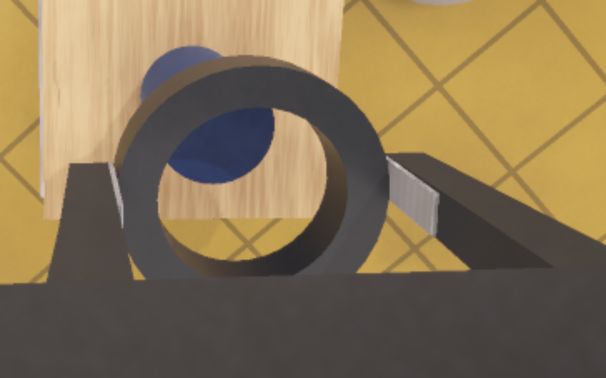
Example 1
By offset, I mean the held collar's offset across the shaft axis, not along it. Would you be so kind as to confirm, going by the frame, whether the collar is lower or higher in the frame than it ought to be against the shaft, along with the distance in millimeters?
Lower, 7.7 mm
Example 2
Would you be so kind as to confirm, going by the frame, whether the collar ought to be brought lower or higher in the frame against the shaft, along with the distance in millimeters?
Higher, 7.7 mm
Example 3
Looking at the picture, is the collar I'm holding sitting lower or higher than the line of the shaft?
lower
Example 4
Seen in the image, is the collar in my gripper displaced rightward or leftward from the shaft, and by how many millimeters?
Rightward, 3.1 mm
